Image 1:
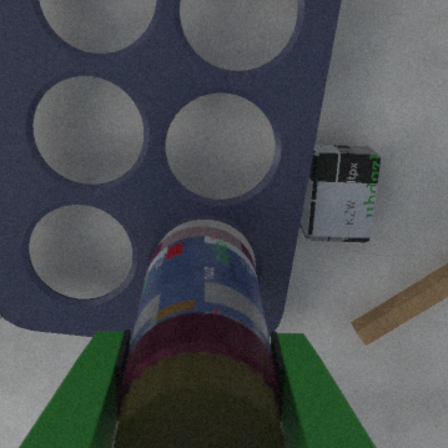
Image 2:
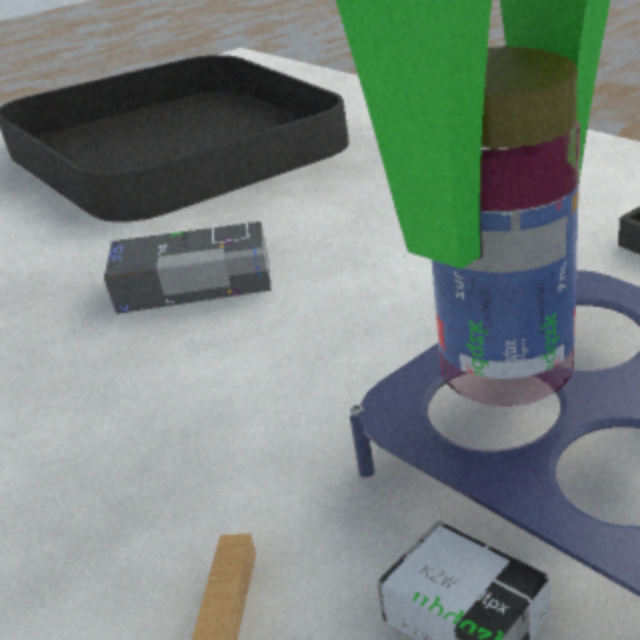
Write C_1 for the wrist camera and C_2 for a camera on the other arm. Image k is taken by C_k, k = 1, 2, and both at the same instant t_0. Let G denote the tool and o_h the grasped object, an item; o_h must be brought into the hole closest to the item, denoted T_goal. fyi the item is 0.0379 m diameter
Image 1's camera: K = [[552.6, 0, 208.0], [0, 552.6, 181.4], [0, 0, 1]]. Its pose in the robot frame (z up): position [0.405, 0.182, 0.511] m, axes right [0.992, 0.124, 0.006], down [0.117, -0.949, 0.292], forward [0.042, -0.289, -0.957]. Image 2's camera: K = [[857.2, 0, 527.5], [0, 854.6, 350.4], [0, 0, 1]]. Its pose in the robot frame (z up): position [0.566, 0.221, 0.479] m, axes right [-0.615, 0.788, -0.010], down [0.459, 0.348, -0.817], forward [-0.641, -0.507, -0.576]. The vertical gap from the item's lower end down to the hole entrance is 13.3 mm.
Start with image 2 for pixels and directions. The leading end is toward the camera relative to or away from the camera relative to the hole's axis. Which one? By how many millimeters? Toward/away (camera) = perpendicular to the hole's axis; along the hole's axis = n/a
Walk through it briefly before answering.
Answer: Image 2: leading end at (507, 369), hole at (494, 402)
Image 1: leading end at (201, 273), hole at (204, 268)
Let g be the gap along the axis, d the offset away from image 2's camera, and s the offset to the right in image 2
s ≈ 4.2 mm
In image 2 it looks 9.3 mm out along the axis: 0.78 g + 0.62 d - 0.01 s = 9.3
In image 1 it looks -1.0 mm across the axis (right is positive): -0.83 d - 0.56 s = -1.0
Solving: g = 13.3 mm, d = -1.6 mm
Answer: Toward, 1.6 mm
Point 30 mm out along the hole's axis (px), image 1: (204, 309)
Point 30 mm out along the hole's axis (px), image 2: (490, 317)
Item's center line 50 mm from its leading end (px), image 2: (502, 209)
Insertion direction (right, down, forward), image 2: [0.01, 0.82, 0.58]
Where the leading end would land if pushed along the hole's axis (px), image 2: (508, 405)
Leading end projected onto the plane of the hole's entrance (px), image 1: (201, 258)
